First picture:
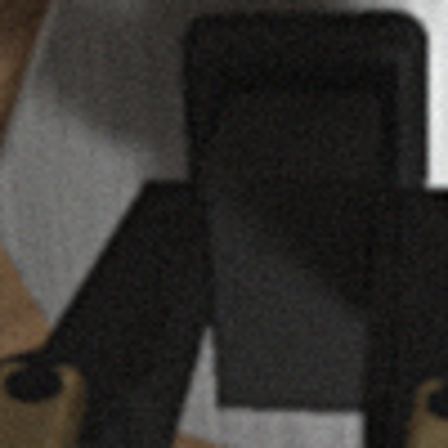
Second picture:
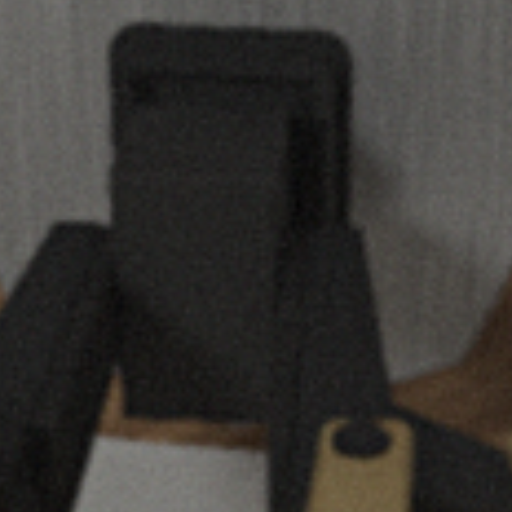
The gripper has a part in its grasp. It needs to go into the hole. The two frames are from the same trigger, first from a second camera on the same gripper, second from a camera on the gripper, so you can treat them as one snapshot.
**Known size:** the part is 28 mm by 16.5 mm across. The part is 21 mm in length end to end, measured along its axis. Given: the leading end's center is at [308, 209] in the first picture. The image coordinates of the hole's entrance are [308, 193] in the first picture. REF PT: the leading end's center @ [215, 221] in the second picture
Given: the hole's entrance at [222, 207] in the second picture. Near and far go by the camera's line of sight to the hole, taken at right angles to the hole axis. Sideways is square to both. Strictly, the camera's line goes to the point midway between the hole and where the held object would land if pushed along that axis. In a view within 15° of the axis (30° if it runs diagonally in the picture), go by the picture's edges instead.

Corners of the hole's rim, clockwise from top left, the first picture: [225, 74], [386, 71], [387, 302], [235, 305]
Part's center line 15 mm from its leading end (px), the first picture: [296, 271]
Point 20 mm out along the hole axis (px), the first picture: [310, 276]
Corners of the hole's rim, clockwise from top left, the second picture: [142, 82], [299, 89], [299, 324], [151, 313]
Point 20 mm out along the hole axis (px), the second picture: [186, 282]
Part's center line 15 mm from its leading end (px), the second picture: [202, 281]
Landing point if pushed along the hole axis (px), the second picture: [222, 207]
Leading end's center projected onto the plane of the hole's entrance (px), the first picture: [308, 193]
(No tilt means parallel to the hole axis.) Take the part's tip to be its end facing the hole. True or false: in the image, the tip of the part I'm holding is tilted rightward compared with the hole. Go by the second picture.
False
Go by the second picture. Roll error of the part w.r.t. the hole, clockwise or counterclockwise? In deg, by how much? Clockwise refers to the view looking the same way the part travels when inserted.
0 degrees
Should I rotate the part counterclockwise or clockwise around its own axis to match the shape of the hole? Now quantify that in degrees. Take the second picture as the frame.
0 degrees
